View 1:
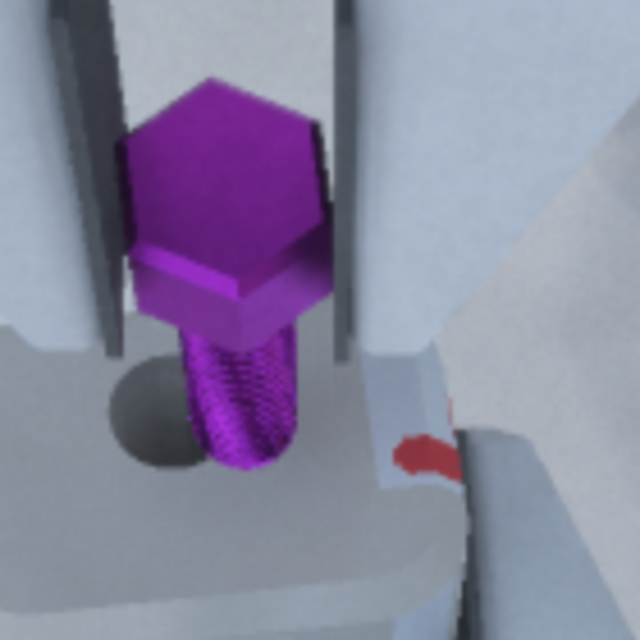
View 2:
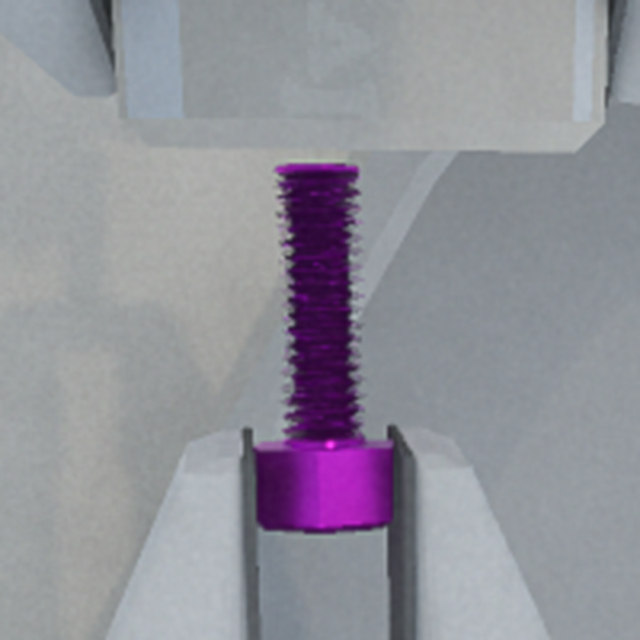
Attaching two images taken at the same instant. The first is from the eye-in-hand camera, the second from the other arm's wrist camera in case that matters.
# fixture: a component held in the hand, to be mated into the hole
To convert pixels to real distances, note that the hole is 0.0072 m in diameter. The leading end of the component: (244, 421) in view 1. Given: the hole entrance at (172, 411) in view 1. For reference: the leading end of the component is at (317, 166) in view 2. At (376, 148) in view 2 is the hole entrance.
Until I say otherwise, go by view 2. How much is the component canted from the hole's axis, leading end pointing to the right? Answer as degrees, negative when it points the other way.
0
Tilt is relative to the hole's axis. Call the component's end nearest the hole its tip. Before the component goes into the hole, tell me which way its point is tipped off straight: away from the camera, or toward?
Away
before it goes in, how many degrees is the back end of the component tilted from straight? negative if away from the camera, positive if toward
+6°
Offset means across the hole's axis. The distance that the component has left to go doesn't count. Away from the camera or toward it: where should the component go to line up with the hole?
Away from it
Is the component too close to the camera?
Yes.
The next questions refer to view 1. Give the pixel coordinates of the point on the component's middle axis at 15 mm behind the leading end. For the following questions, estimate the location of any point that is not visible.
(233, 284)
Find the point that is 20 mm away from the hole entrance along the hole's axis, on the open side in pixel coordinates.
(142, 178)
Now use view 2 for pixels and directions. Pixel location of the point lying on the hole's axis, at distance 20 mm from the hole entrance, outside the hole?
(379, 440)
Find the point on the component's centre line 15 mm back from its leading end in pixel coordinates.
(323, 393)
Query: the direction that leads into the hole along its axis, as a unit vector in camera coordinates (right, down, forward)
[0.01, -0.95, -0.30]
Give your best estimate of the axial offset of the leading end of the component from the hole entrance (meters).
0.001
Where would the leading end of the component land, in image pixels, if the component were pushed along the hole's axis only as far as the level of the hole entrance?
(317, 147)
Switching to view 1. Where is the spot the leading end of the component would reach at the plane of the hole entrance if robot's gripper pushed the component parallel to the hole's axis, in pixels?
(245, 433)
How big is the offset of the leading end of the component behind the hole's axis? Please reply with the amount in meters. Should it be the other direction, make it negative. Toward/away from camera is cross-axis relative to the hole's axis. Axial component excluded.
-0.002
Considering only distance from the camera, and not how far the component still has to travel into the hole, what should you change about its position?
Move it farther from the camera
